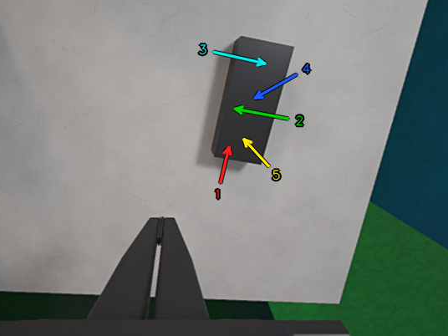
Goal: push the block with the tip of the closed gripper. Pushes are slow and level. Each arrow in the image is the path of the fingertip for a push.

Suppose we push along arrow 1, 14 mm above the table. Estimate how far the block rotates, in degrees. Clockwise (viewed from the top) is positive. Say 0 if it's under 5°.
0
